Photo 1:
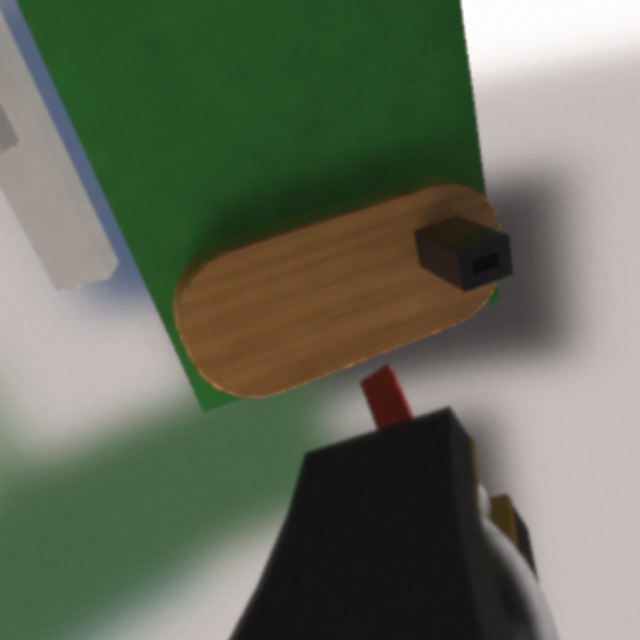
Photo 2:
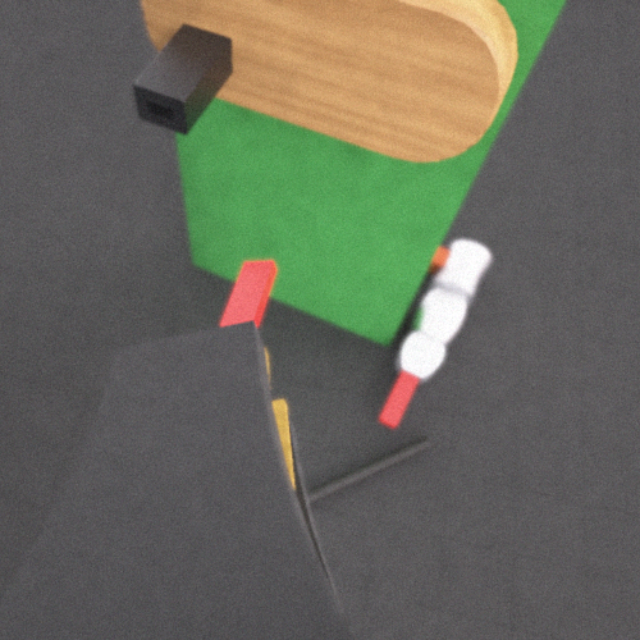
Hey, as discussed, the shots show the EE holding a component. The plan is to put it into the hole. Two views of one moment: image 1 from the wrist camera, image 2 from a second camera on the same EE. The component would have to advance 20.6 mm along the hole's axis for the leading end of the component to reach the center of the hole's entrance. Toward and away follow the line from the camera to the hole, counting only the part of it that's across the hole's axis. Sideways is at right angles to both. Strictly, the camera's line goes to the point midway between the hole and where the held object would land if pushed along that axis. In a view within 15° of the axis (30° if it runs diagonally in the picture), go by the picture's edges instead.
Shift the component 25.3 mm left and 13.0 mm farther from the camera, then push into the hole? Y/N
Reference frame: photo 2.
No. Tilt the component's tail end 6° left and 13° farther from the camera, pivoting on its tip. Turn it 22° clockwise, as seen from its tail end. Then make that move, and push it straight in.

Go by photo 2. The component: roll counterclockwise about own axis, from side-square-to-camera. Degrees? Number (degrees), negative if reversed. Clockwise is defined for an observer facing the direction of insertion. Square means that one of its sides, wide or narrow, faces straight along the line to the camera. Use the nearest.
31
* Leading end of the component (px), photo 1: (376, 376)
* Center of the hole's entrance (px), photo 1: (486, 263)
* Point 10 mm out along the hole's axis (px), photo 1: (519, 279)
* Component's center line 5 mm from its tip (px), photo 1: (386, 399)
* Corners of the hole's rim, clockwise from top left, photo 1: (471, 261), (498, 251), (499, 265), (473, 275)
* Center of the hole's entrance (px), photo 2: (160, 110)
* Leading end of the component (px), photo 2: (261, 265)
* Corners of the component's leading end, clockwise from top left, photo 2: (244, 261), (274, 260), (277, 269), (248, 270)
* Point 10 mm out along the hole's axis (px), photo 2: (128, 151)
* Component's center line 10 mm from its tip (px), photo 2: (241, 319)
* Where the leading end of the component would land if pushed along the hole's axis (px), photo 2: (320, 163)
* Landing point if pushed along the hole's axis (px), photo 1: (326, 326)
